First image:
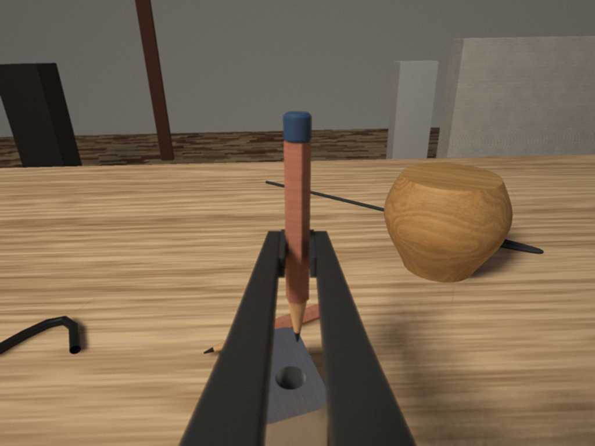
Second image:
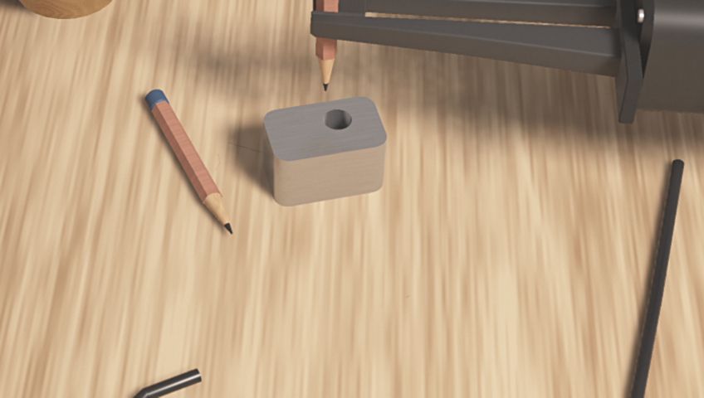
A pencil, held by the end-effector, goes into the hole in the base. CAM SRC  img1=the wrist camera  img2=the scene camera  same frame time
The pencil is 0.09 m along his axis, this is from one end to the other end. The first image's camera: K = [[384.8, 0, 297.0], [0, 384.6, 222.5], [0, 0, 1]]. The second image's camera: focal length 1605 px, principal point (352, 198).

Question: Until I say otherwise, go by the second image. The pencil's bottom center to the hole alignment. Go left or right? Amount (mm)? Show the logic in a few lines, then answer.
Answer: Bottom at (325, 90), hole at (337, 119)
Gap along the axis ≈ 13.7 mm
Pushed straight in, it lands at (324, 113)
Its miss has a component of 13.2 px left
Scale that way ≈ 2.34 px/mm
Offset = 13.2 / 2.34 = 5.6 mm
Final answer: right, 5.6 mm

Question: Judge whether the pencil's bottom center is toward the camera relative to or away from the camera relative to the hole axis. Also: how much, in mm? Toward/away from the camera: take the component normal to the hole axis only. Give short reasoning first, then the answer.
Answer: The second image: bottom at (325, 90), hole at (337, 119)
The first image: bottom at (297, 341), hole at (290, 377)
Let g be the gap along the axis, d the offset away from the second image's camera, and s the offset to the right in the second image
s ≈ -5.6 mm
In the second image it looks 11.9 mm out along the axis: 0.7 g + 0.71 d = 11.9
In the first image it looks 3.3 mm across the axis (right is positive): 1.0 d - 0.01 s = 3.3
Solving: g = 13.7 mm, d = 3.2 mm
Final answer: away, 3.2 mm

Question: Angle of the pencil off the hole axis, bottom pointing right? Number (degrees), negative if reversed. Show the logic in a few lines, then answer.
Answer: Bottom at (325, 90)
30 mm back along its center line: (326, 37)
If it were straight, that would be at (327, 37)
The difference has a component of 1.0 px left
At about 2.45 px/mm, that's 1.0 / 2.45 = 0.4 mm
Its top leans asin(0.4 / 30) = 1° that way, so its bottom points right
Final answer: +1

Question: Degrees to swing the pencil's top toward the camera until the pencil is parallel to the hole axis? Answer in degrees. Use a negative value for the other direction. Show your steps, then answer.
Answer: If it were straight, the pencil would be seen about 46° from end-on
It's seen about 47° from end-on
Its top leans 47 - 46 = 1° away from the camera, so its bottom points toward the camera
Final answer: +1

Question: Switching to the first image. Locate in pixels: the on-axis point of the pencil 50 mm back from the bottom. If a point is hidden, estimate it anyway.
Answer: (297, 229)

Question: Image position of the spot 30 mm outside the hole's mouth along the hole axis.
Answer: (288, 317)

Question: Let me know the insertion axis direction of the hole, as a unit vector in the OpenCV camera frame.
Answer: [0.02, 0.91, 0.41]

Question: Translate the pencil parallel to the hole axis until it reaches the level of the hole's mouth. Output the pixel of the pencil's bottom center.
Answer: (297, 366)
